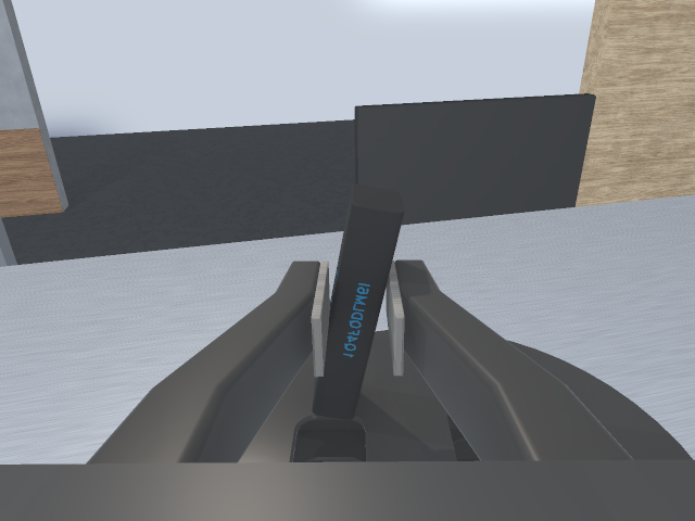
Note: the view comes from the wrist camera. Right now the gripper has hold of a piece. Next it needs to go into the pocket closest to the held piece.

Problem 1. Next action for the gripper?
Tilt the piece's rear end 11° left, pivoting on its bottom. Move the piece 0.018 m to the near side. Then slide it straight in.
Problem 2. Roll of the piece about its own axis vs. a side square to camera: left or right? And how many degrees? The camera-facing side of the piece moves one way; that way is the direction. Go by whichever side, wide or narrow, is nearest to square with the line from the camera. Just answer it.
6° right
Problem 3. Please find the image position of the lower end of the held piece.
(334, 398)
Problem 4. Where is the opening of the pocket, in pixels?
(329, 446)
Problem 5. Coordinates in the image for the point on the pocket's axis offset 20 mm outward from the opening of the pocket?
(327, 392)
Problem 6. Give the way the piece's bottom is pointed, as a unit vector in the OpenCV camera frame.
[-0.18, 0.88, 0.44]
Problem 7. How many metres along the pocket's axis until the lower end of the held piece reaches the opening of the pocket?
0.001 m
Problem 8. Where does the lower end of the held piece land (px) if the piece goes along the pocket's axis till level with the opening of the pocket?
(334, 402)
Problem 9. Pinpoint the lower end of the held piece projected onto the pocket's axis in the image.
(329, 442)
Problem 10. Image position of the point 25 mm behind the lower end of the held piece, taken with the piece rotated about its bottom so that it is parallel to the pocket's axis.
(331, 334)
